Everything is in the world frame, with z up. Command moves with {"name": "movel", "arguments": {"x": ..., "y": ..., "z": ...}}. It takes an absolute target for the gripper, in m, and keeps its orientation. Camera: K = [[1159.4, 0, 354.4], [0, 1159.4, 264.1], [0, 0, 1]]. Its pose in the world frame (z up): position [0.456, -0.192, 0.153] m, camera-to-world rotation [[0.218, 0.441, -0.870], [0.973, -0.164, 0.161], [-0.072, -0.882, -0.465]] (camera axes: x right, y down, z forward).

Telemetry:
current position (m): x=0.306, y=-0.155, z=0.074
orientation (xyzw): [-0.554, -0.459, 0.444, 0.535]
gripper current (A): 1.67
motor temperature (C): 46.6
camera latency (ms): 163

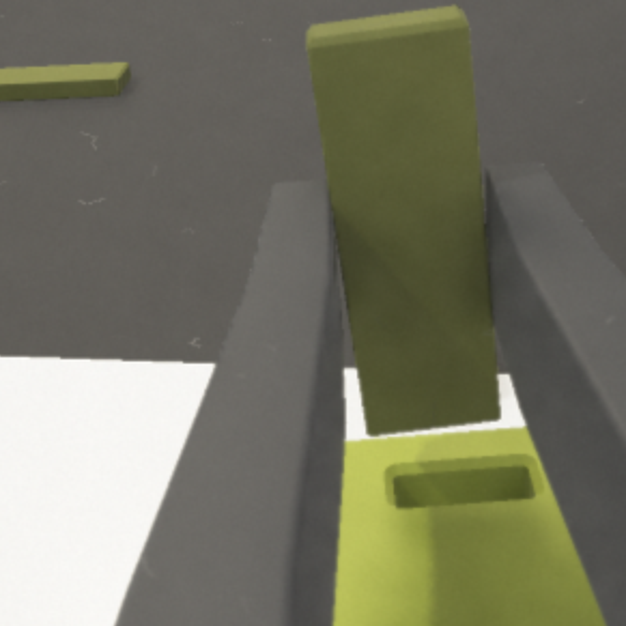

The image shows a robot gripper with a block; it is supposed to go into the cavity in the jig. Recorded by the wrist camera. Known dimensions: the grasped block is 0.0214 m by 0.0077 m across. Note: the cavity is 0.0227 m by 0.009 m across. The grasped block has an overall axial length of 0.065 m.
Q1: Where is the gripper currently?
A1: x=0.306, y=-0.155, z=0.074

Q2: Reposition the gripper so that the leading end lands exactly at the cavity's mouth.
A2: {"name": "movel", "arguments": {"x": 0.308, "y": -0.151, "z": 0.062}}

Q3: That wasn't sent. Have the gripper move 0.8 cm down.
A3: {"name": "movel", "arguments": {"x": 0.306, "y": -0.155, "z": 0.066}}
